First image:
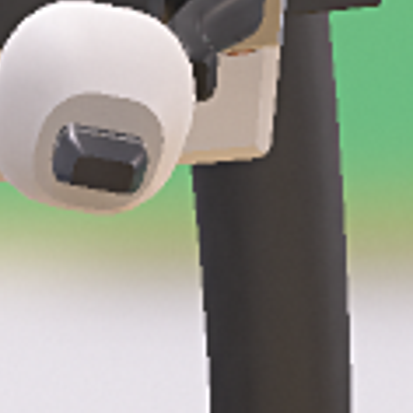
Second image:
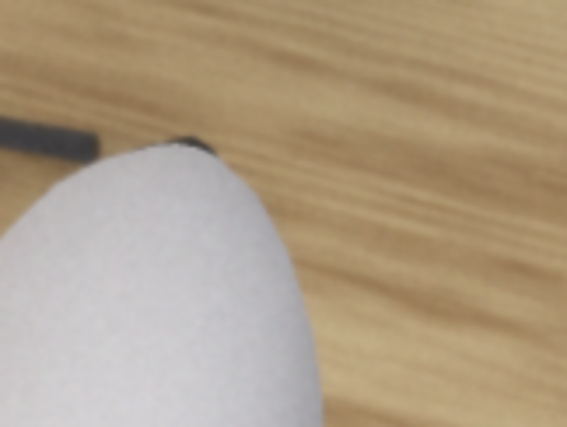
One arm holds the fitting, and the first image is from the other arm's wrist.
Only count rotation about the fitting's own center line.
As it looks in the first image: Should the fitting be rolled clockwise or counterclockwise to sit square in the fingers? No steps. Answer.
counterclockwise

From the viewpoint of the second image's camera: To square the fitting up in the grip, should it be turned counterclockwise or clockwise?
clockwise

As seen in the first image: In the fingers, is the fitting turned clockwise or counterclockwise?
clockwise
